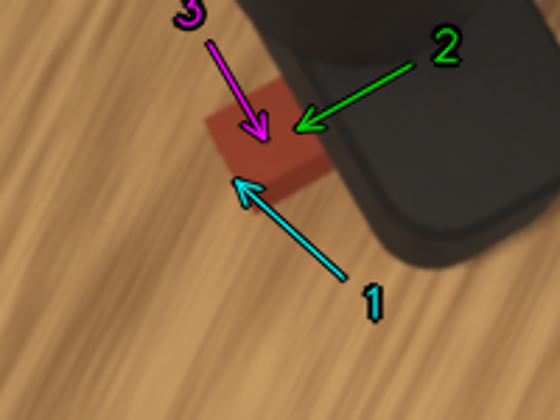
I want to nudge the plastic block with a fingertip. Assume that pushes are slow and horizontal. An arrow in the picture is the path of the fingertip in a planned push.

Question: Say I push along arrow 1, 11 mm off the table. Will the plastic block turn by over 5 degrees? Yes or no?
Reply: Yes
